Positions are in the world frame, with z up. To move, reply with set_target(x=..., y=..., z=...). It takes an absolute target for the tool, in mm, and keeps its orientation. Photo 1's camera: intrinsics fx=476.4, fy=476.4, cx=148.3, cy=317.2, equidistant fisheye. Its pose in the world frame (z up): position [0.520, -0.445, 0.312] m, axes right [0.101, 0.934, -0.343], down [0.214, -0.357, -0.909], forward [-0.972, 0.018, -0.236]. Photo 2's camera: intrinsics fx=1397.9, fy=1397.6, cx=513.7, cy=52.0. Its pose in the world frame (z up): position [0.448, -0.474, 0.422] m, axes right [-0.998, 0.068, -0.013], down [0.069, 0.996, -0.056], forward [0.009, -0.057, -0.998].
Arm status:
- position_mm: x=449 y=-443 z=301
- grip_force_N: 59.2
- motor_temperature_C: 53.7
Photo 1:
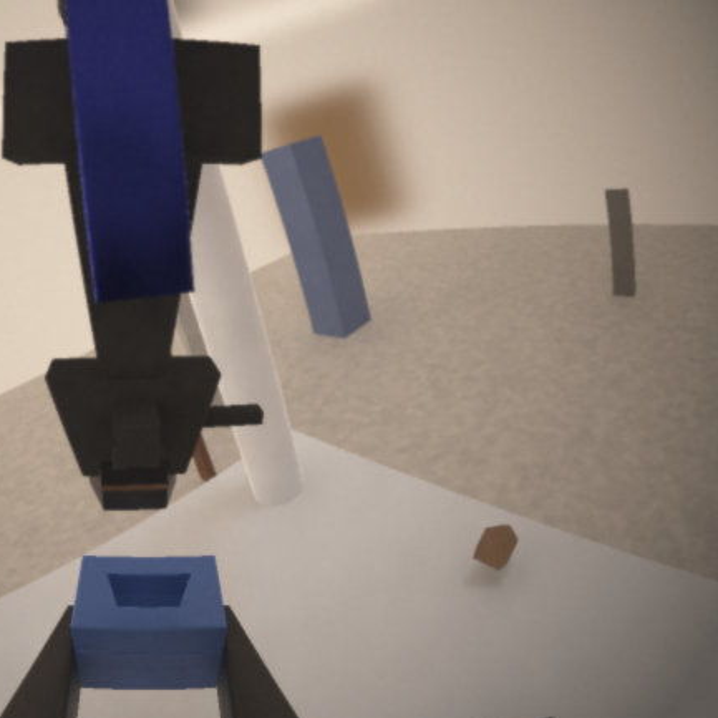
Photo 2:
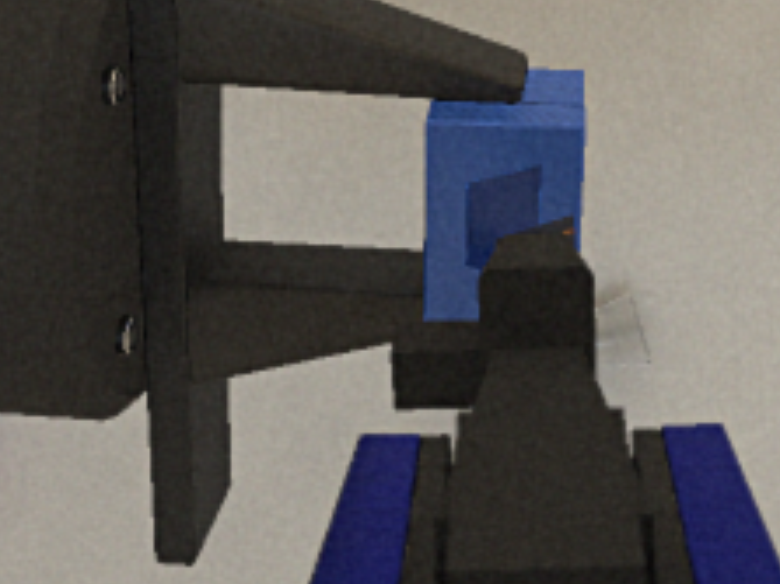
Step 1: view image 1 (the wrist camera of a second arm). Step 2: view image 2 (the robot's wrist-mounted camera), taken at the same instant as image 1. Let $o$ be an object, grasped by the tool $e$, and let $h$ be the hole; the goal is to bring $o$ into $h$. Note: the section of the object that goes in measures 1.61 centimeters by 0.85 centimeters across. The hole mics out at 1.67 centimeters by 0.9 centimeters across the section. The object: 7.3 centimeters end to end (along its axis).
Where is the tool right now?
x=449 y=-443 z=301
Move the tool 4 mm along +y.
set_target(x=449, y=-439, z=301)
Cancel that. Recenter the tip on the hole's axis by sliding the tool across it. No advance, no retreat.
set_target(x=454, y=-441, z=300)
